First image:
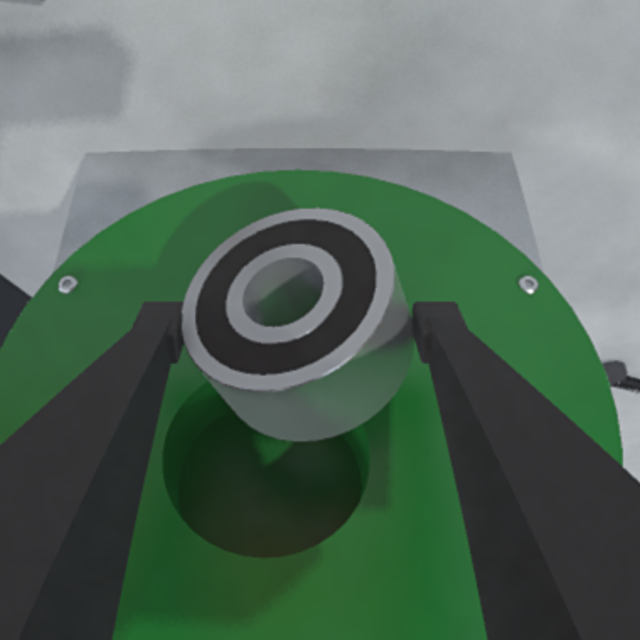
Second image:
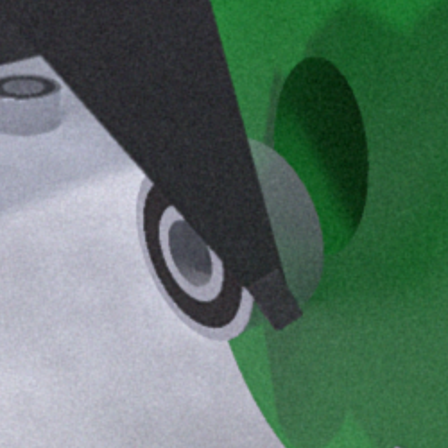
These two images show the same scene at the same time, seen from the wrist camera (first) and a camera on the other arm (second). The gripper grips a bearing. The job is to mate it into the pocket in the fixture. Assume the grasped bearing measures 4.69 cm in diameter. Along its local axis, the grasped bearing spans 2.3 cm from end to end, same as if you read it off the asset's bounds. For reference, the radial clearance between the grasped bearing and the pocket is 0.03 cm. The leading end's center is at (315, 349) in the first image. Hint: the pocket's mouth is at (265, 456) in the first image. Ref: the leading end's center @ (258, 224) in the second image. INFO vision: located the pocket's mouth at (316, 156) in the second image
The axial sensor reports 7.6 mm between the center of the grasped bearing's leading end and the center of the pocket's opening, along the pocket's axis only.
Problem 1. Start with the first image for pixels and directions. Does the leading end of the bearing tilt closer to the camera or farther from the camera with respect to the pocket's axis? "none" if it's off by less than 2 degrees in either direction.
Closer
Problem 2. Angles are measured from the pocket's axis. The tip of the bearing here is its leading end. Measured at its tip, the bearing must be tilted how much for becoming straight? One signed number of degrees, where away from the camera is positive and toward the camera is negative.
+5°
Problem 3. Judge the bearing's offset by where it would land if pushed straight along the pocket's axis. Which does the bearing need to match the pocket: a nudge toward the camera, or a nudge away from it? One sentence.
It needs a nudge toward the camera.
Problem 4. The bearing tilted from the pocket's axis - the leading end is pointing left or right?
Right
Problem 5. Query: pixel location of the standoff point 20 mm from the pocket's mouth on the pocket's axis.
(260, 421)
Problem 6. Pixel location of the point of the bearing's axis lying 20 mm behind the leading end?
(286, 298)
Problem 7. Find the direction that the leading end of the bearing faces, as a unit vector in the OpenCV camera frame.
[0.31, 0.59, 0.74]
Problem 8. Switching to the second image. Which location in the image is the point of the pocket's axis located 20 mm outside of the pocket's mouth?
(239, 164)
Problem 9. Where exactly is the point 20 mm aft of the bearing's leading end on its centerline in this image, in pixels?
(198, 249)
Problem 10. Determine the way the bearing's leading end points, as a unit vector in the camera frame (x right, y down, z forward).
[0.81, -0.32, 0.49]
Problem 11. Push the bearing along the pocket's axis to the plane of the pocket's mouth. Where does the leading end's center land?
(285, 221)
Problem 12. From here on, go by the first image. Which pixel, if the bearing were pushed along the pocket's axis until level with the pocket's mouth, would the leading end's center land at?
(314, 364)
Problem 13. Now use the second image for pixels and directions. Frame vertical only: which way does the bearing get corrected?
Toward the top
